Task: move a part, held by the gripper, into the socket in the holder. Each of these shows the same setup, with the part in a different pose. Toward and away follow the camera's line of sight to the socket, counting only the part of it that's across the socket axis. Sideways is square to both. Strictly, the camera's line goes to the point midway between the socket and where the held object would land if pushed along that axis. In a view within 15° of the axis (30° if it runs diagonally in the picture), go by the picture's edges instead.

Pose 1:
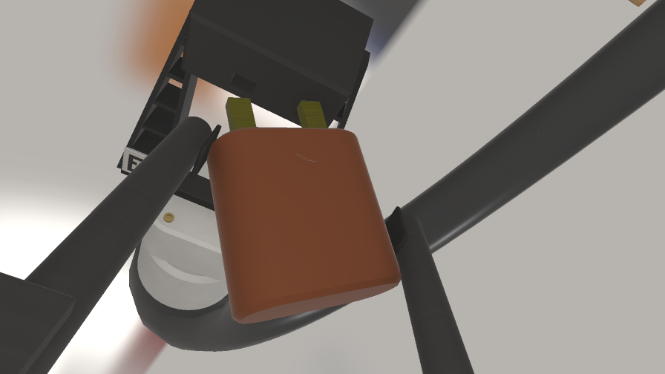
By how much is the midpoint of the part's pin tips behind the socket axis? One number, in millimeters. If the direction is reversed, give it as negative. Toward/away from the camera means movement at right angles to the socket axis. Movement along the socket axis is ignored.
-6.3
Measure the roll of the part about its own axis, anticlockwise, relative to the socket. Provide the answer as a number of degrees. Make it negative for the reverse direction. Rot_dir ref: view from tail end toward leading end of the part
0.0
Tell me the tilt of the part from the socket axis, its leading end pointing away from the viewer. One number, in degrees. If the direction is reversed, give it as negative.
-0.6
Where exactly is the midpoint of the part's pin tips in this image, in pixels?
(274, 102)
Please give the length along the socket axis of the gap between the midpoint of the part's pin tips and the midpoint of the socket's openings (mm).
7.0 mm

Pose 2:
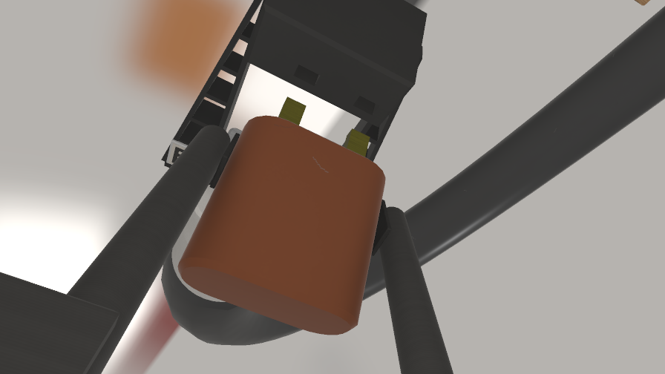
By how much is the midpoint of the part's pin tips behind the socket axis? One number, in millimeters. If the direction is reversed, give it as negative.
0.0
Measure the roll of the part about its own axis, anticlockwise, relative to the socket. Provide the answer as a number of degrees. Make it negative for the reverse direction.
0.0
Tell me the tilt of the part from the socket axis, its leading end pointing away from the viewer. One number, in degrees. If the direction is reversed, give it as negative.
0.0
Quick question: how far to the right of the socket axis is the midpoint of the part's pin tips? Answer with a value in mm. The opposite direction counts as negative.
0.0
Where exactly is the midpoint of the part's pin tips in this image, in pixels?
(327, 119)
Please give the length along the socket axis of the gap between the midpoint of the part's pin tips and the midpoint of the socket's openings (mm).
13.5 mm

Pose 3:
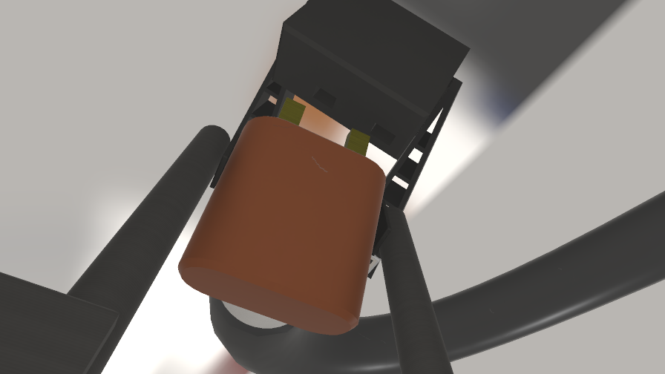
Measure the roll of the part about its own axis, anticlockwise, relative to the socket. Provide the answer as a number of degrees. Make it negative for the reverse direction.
-6.9
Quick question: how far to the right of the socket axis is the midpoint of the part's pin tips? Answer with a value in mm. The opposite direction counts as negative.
-5.4
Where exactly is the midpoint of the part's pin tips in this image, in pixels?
(327, 119)
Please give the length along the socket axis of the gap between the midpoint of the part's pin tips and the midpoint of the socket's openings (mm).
6.8 mm

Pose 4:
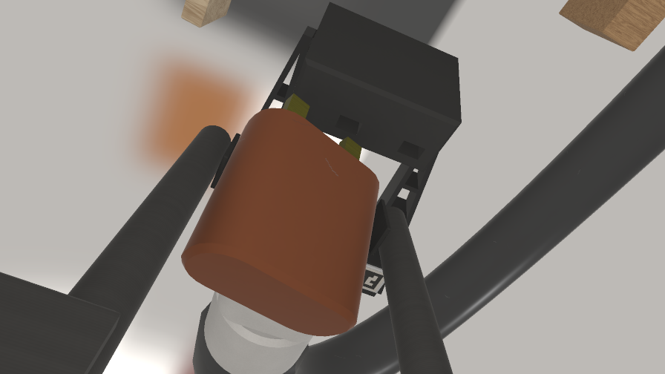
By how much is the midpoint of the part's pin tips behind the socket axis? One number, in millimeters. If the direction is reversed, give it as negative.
-2.6
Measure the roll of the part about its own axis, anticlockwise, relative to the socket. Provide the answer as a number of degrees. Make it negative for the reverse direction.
-21.9
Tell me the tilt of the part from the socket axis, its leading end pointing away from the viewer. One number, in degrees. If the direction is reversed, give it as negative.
-3.8
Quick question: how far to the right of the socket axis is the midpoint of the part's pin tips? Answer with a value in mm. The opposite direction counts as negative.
-17.9
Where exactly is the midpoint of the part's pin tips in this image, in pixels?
(325, 123)
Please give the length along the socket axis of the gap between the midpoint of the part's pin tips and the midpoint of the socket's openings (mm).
2.4 mm

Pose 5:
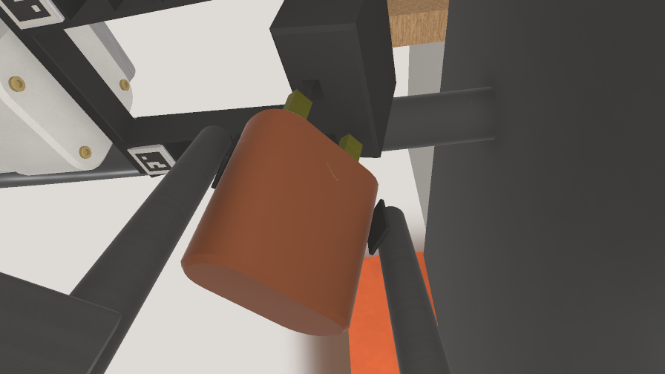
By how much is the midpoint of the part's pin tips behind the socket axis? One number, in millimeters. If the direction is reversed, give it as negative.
-0.9
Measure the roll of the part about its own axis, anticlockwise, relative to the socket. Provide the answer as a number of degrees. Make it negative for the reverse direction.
34.6
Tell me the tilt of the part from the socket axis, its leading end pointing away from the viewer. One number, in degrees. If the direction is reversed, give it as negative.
0.0
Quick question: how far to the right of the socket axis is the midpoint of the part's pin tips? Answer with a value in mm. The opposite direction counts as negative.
1.8
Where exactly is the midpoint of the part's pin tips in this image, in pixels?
(327, 120)
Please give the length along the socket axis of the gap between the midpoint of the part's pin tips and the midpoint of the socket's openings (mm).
1.0 mm

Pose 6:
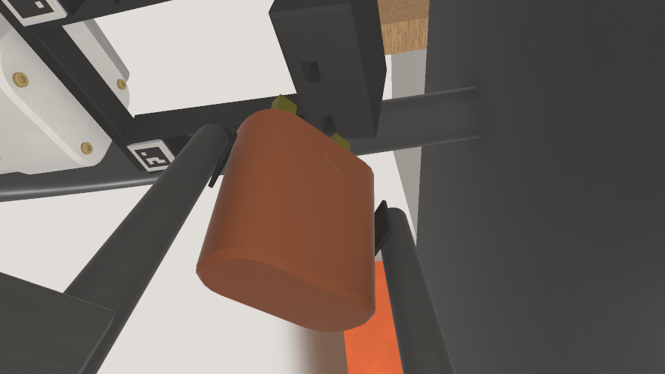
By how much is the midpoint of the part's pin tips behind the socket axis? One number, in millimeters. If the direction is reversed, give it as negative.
0.5
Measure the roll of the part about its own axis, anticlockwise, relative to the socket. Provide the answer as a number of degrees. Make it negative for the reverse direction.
36.3
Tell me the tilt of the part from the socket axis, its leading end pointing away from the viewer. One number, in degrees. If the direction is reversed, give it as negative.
5.1
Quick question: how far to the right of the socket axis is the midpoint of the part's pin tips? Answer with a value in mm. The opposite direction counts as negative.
0.0
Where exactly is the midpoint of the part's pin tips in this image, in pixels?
(313, 122)
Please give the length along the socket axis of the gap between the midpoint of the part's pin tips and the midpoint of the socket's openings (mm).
9.9 mm

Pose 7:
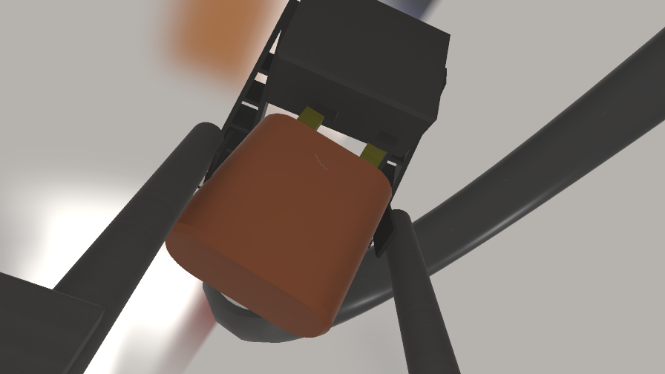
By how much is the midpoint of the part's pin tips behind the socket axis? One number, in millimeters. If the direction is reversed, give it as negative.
-0.8
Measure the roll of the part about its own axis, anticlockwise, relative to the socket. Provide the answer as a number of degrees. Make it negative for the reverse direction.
1.8
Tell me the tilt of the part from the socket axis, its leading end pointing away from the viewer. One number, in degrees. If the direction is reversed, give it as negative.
10.4
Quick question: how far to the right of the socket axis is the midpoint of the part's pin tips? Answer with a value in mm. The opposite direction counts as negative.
-3.2
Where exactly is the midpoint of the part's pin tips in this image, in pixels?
(344, 132)
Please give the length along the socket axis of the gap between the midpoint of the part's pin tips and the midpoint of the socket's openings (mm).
4.4 mm

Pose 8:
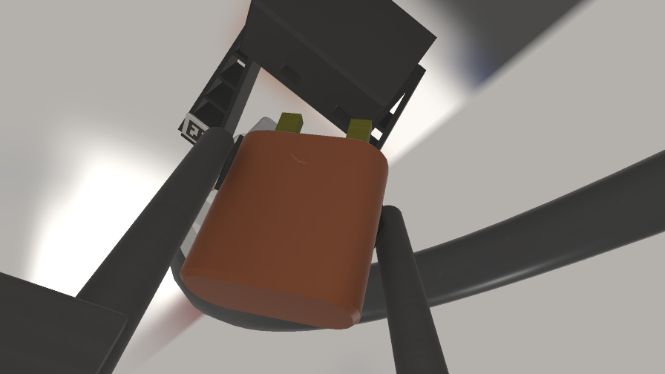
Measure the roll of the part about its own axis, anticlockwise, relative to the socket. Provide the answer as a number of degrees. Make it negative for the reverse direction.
29.8
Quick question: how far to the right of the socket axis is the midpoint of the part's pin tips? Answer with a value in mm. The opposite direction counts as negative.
7.5
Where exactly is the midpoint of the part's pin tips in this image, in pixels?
(327, 119)
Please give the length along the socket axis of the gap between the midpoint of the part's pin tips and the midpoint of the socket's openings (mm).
7.7 mm
